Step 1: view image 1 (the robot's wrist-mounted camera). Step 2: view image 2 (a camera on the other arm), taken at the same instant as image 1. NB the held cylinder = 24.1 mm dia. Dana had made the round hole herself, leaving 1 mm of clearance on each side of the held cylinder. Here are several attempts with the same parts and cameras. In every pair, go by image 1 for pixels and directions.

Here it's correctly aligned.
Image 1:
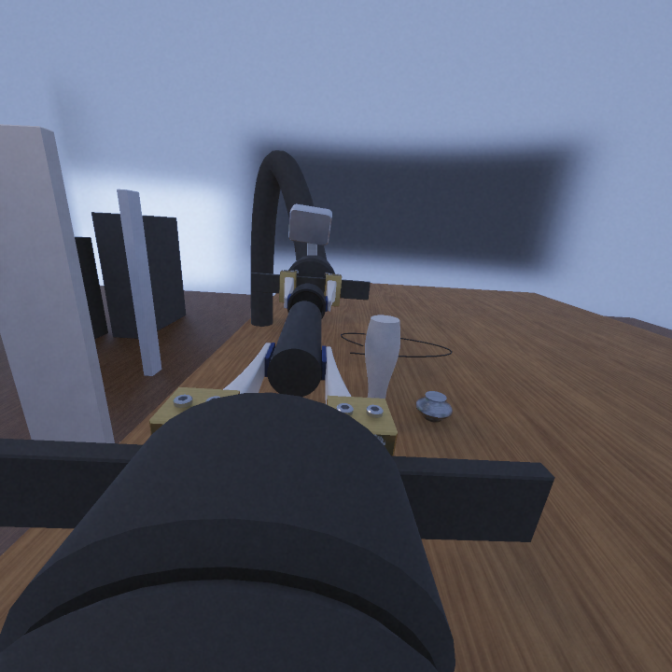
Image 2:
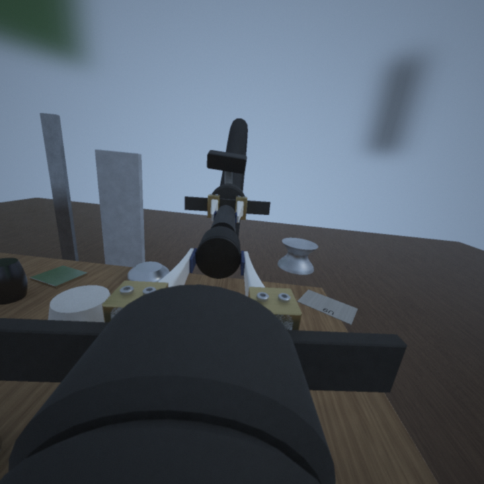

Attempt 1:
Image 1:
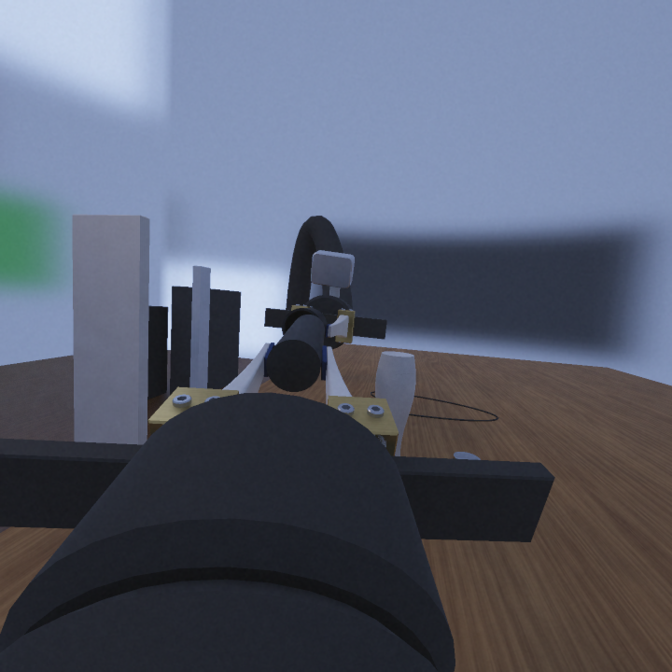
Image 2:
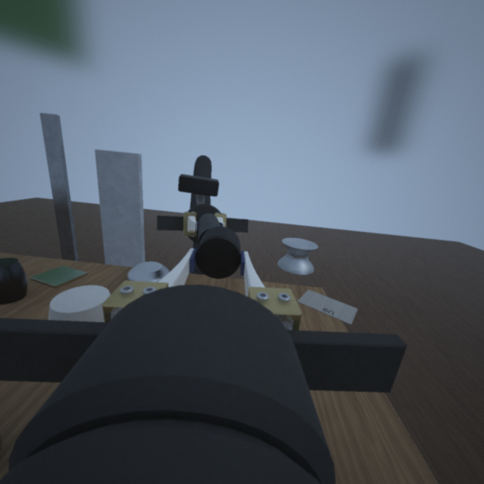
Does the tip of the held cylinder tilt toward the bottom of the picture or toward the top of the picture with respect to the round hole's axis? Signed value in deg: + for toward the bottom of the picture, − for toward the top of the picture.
-5
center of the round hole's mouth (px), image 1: (301, 328)
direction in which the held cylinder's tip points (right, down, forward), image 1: [0.00, -0.17, 0.99]

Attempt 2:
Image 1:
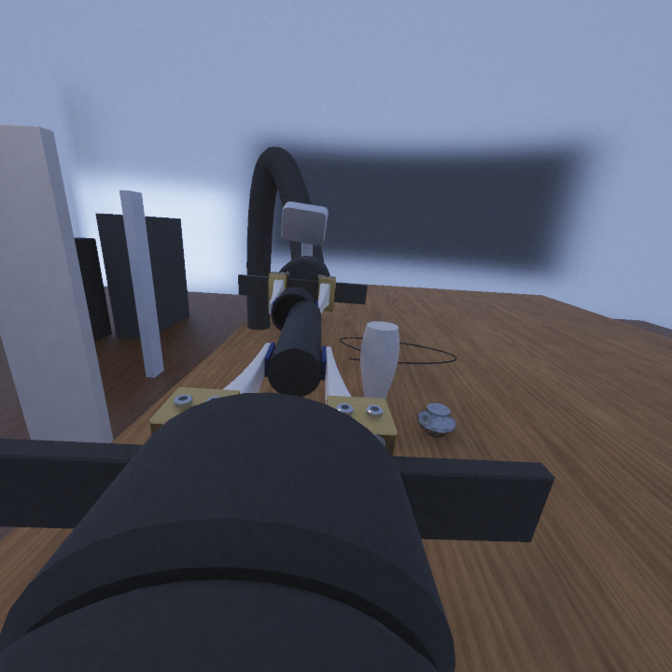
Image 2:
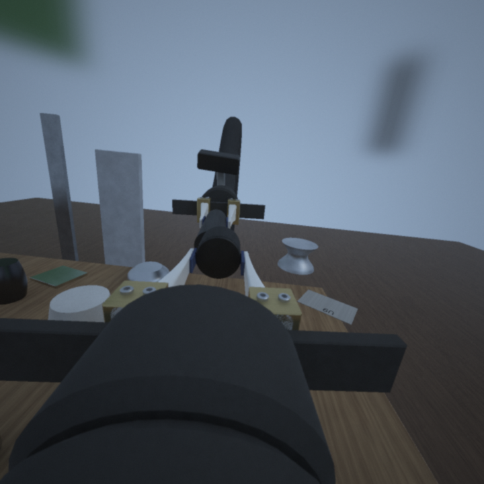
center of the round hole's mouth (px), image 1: (292, 314)
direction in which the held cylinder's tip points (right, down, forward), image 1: [-0.03, -0.31, 0.95]
